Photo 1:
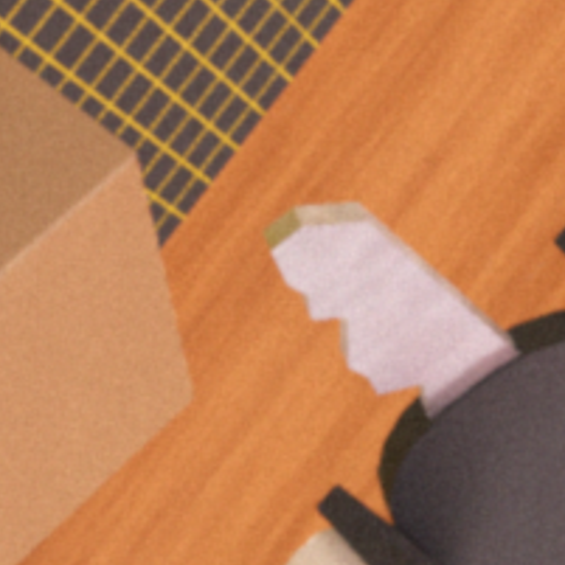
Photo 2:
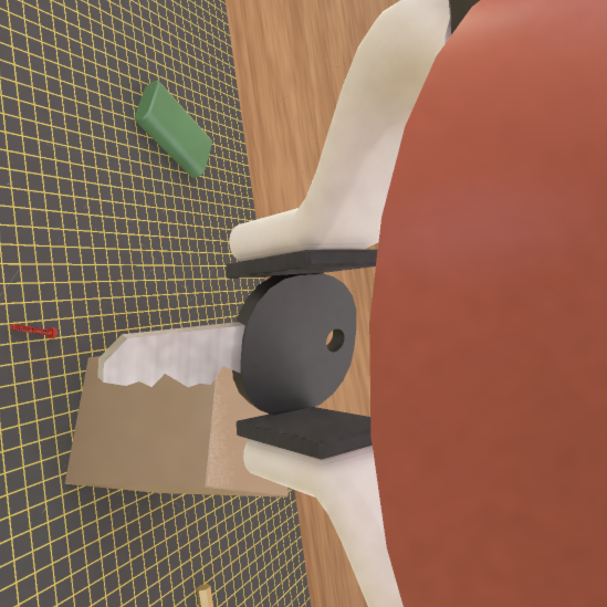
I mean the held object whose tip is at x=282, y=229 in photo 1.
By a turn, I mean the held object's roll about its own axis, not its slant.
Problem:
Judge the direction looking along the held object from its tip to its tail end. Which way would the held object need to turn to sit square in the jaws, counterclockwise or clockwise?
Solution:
Counterclockwise
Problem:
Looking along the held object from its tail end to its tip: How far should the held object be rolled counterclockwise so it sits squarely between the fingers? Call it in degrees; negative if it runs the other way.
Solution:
-16
